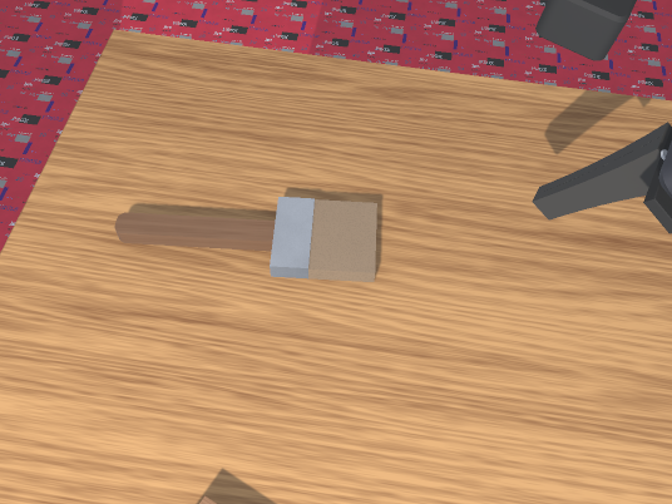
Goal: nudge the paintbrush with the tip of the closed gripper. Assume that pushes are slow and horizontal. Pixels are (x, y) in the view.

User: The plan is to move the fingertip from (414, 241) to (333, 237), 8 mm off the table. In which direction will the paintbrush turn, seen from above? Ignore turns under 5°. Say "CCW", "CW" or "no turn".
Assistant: no turn
